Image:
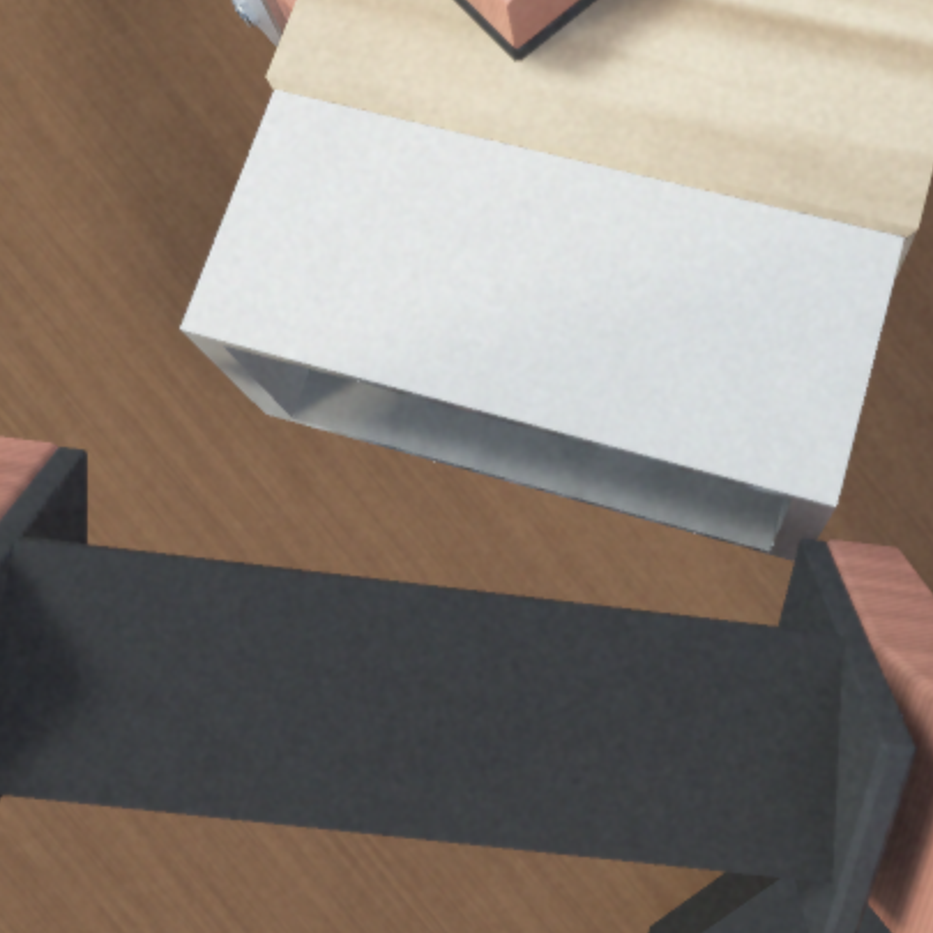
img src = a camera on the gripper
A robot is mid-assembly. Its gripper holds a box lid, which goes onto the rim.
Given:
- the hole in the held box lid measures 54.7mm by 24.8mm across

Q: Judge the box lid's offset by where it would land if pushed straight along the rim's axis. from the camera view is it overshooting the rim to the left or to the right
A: to the left
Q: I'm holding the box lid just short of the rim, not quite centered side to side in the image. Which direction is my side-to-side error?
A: Leftward.
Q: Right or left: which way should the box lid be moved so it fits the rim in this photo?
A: right
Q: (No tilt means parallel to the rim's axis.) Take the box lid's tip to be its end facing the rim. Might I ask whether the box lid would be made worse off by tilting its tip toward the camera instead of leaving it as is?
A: No
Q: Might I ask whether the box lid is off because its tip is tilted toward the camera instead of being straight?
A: No
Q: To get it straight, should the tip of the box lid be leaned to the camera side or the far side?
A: Lean it 2.0° to the camera side.
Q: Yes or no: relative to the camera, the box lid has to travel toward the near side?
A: No
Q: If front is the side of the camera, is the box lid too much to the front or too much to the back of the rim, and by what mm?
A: Too much to the front, 4.2 mm.
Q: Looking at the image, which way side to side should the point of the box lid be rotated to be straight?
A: Right
